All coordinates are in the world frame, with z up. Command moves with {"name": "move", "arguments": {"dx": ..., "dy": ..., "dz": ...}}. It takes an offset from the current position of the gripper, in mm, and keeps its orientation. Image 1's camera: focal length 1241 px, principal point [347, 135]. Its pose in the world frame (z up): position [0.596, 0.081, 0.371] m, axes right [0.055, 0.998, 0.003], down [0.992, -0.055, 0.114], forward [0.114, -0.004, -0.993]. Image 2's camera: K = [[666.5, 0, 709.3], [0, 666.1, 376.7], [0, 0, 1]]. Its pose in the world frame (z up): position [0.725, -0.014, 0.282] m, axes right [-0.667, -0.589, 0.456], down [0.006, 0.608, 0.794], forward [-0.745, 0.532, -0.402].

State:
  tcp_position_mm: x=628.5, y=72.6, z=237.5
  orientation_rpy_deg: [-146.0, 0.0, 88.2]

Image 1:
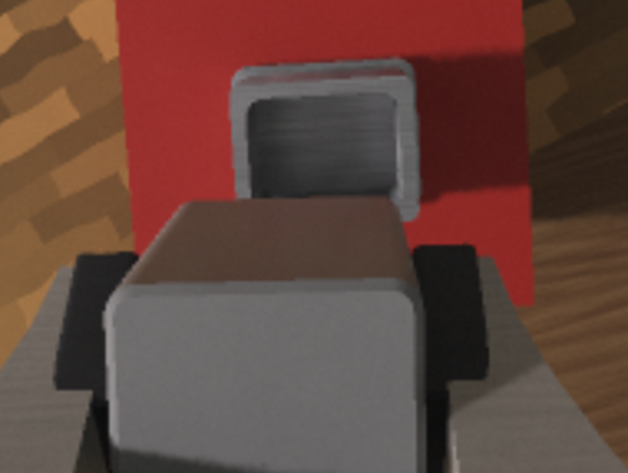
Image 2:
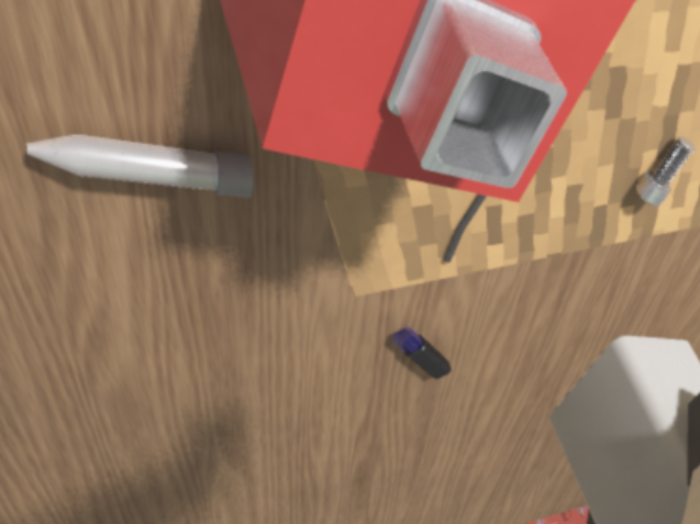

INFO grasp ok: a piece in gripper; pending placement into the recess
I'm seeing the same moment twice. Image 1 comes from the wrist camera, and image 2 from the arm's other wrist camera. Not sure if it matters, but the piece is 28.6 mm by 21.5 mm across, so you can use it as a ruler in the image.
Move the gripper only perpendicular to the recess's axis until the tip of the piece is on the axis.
{"name": "move", "arguments": {"dx": -4.6, "dy": 3.4, "dz": 0.0}}
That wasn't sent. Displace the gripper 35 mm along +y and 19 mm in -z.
{"name": "move", "arguments": {"dx": 0.0, "dy": 35.0, "dz": -19.0}}
